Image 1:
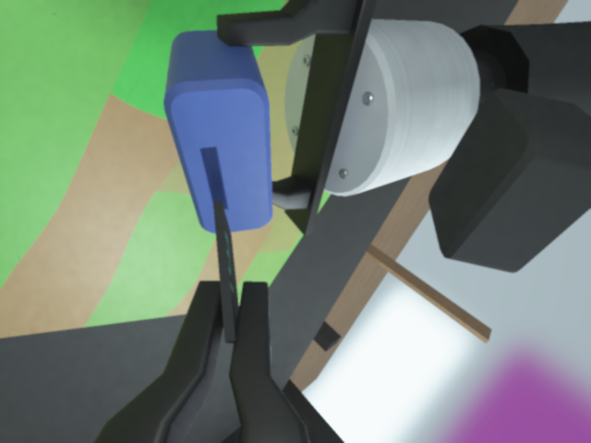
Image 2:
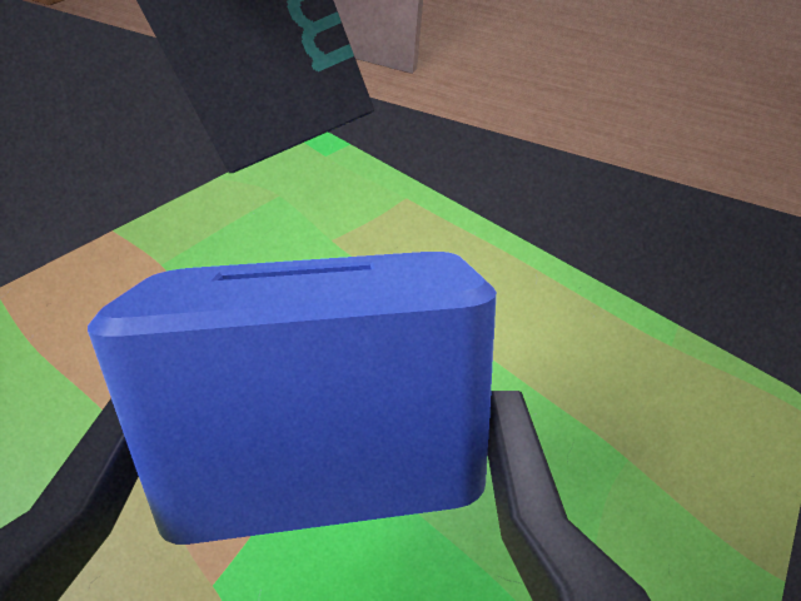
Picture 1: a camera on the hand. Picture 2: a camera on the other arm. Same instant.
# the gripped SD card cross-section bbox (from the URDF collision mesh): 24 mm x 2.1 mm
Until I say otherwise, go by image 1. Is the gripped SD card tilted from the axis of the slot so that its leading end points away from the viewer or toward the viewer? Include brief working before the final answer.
If it were straight, the gripped SD card would be seen about 47° from end-on
It's seen about 67° from end-on
Its rear end leans 67 - 47 = 20° away from the viewer, so its leading end points toward the viewer
Answer: toward
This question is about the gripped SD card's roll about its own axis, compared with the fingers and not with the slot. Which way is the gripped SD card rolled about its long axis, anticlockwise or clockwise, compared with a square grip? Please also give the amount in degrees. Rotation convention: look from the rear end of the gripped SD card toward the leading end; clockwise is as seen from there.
clockwise, 5°
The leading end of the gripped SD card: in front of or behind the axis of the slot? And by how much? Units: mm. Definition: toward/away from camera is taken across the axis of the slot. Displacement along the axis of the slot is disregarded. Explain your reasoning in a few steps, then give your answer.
Image 1: leading end at (223, 220), slot at (214, 182)
Image 2: leading end at (302, 142), slot at (295, 270)
Let g be the gap along the axis, d the offset away from image 1's camera, and s the offset to the right in image 1
s ≈ 1.7 mm
In image 1 it looks 10.2 mm out along the axis: 0.65 g + 0.76 d - 0.01 s = 10.2
In image 2 it looks 19.2 mm out along the axis: 0.96 g + 0.06 d - 0.26 s = 19.2
Solving: g = 20.7 mm, d = -4.3 mm
Answer: in front, 4.3 mm
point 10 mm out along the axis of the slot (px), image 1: (216, 204)
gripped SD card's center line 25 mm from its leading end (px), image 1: (232, 312)
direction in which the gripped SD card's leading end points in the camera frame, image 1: [-0.17, -0.92, 0.34]
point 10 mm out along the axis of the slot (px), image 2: (288, 212)
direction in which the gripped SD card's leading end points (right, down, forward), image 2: [0.37, 0.85, 0.37]
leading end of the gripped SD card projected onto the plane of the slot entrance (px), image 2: (317, 272)
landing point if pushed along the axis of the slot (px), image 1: (219, 172)
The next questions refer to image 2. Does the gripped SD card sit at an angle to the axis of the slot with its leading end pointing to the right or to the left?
right
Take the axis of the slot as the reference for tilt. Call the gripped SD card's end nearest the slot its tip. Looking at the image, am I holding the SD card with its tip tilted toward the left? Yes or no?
No
